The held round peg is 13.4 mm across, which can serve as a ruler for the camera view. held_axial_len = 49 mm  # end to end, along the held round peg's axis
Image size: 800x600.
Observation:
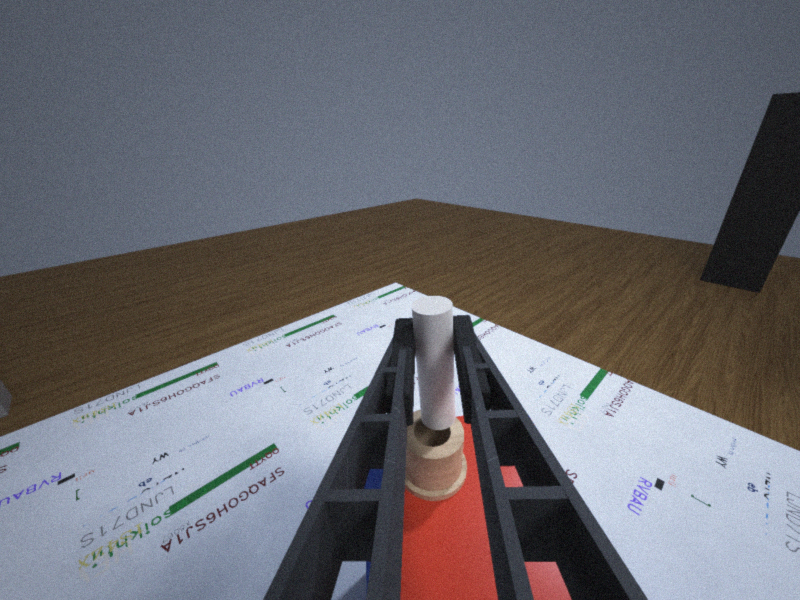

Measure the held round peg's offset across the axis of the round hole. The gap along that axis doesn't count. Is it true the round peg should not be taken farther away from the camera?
Yes
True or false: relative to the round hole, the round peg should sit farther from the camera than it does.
False
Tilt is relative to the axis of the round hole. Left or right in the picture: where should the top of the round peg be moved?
Right
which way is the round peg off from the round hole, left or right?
right
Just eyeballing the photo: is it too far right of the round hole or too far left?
It's too far right.
